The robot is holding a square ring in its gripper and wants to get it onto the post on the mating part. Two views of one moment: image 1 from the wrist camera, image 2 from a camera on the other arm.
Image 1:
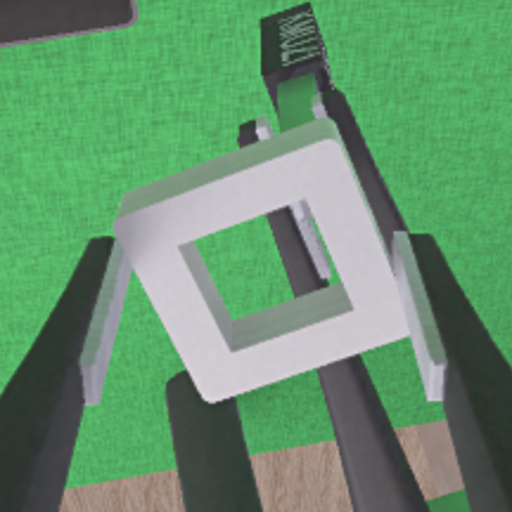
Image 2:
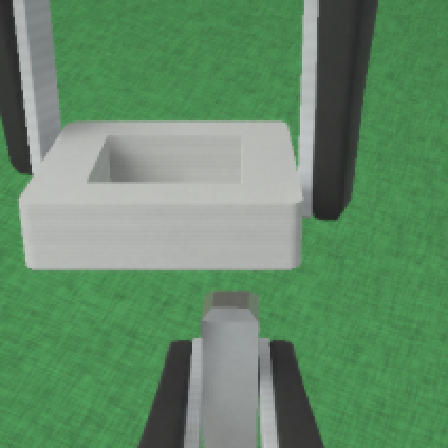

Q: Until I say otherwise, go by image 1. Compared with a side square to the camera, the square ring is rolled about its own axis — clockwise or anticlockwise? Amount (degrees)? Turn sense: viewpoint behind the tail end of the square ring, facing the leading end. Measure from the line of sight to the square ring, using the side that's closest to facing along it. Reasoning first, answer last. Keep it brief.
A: Across its leading end, its midline runs from x=165, y=285 to x=371, y=210
Square to the camera, that would run from x=155, y=250 to x=377, y=247
So it's rolled about 22° anticlockwise
Answer: anticlockwise, 22°

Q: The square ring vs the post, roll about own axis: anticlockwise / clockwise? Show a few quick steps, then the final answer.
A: Across its leading end, its midline runs from x=165, y=285 to x=371, y=210
Matched to the post, that would run from x=163, y=282 to x=372, y=214
So it's rolled about 2° anticlockwise
Answer: anticlockwise

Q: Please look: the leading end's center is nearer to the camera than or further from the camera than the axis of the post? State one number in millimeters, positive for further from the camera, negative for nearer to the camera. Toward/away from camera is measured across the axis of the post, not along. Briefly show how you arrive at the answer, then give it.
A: Image 1: leading end at x=266, y=249, post at x=314, y=198
Image 2: leading end at x=171, y=217, post at x=230, y=299
Let g be the gap along the axis, d the offset away from image 1's camera, and s the offset to the right in image 1
s ≈ -7.6 mm
In image 1 it looks 6.4 mm out along the axis: 0.43 g + 0.9 d + 0.06 s = 6.4
In image 2 it looks 10.8 mm out along the axis: 0.88 g - 0.45 d - 0.15 s = 10.8
Solving: g = 12.0 mm, d = 1.9 mm
Answer: 1.9

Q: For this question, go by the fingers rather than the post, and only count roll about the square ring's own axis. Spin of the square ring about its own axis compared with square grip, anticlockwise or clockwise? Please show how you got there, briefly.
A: Across its leading end, its midline runs from x=165, y=285 to x=371, y=210
Square in the fingers, that would run from x=155, y=249 to x=377, y=248
So it's rolled about 22° anticlockwise
Answer: anticlockwise

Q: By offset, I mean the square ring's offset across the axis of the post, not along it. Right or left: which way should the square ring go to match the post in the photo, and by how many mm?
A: Right, 7.6 mm
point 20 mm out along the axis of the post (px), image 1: x=322, y=261
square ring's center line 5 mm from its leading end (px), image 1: x=266, y=266
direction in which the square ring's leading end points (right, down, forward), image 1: [0.00, -0.37, 0.93]
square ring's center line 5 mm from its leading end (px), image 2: x=170, y=182
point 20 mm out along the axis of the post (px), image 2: x=230, y=161
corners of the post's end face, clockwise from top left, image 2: x=214, y=290, x=249, y=291, x=248, y=308, x=211, y=307
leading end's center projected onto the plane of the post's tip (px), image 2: x=174, y=297
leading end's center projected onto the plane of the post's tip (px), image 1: x=266, y=212
